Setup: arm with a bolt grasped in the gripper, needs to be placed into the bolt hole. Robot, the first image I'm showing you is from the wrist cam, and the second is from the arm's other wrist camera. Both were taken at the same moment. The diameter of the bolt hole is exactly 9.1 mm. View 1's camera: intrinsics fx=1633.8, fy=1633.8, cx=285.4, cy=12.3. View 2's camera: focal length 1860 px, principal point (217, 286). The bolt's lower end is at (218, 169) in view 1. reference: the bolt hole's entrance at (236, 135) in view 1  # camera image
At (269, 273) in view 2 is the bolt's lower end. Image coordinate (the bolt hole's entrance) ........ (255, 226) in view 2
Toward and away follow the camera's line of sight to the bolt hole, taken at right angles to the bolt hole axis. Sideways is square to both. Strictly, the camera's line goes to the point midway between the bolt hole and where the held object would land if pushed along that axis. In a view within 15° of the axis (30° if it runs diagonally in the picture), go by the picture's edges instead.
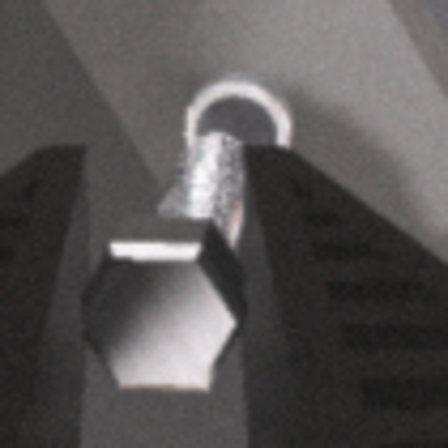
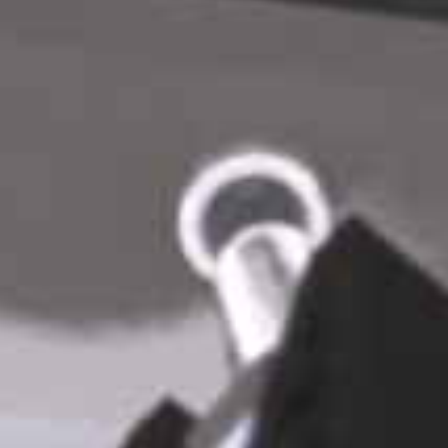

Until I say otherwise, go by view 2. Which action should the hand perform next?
It's lined up and straight, so slide it straight in.
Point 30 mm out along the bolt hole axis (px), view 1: (197, 235)
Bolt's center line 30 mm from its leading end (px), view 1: (171, 285)
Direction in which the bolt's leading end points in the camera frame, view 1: [0.09, -0.23, 0.97]
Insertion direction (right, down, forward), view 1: [0.09, -0.23, 0.97]
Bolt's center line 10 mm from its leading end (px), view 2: (279, 323)
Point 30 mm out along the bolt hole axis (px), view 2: (284, 377)
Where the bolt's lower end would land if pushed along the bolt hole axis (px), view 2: (259, 222)
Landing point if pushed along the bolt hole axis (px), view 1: (232, 135)
